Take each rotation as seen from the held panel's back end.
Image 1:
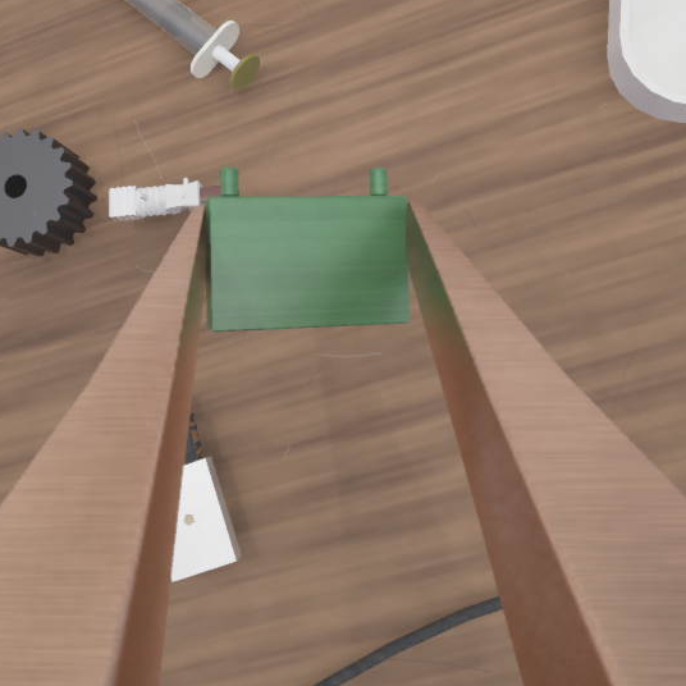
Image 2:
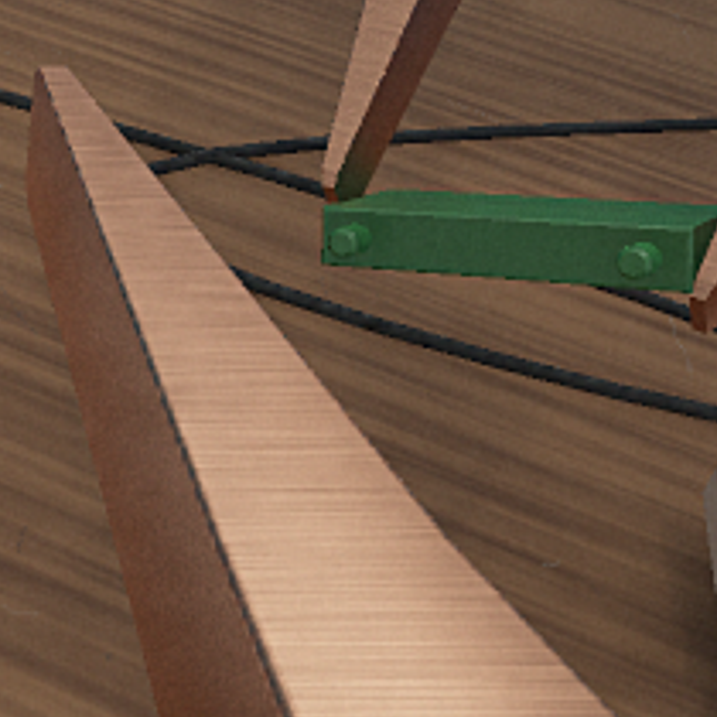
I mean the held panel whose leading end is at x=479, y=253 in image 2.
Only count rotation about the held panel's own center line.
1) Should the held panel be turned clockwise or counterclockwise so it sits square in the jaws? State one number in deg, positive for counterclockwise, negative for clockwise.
14
